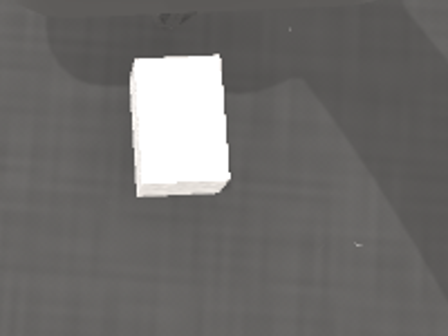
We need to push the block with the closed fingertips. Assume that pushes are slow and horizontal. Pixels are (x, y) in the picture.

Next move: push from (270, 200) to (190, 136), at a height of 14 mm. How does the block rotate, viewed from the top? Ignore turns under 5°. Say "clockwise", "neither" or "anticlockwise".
clockwise
